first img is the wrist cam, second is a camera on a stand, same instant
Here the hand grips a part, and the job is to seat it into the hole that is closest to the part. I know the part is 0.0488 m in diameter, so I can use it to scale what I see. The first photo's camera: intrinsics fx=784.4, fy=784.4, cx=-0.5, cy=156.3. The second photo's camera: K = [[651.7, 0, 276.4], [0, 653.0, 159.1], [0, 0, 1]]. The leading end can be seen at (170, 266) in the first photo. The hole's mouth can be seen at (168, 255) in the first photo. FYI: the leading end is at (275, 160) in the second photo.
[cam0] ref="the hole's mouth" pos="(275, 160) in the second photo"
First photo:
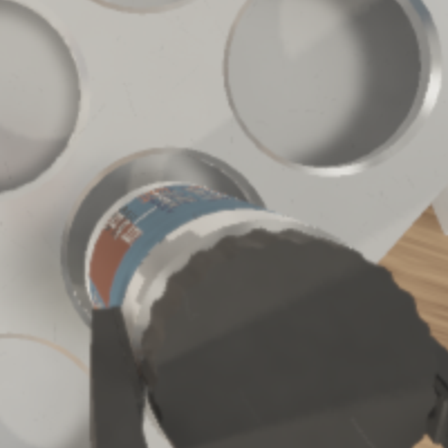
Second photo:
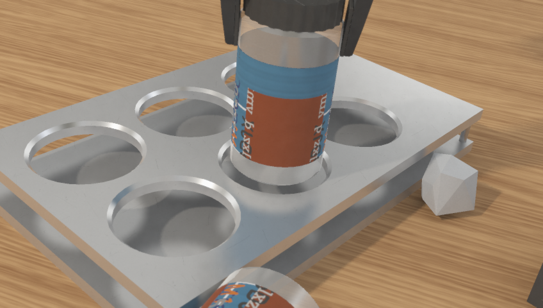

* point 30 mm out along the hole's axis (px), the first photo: (194, 277)
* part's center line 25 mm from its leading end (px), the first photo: (192, 286)
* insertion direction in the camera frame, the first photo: [0.00, -0.06, 1.00]
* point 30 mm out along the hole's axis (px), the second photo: (280, 111)
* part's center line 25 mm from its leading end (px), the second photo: (280, 119)
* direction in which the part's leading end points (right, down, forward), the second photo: [-0.10, 0.84, 0.54]
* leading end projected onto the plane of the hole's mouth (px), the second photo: (275, 163)
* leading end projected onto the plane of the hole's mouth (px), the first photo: (169, 265)

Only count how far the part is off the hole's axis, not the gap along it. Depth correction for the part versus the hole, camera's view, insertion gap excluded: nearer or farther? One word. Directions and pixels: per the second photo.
farther

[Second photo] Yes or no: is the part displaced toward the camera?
Yes

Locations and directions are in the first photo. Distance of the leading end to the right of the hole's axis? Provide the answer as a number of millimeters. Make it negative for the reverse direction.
+0.3

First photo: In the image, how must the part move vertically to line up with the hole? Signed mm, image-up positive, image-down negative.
+3.1 mm

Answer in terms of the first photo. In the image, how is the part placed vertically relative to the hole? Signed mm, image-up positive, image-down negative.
-3.1 mm
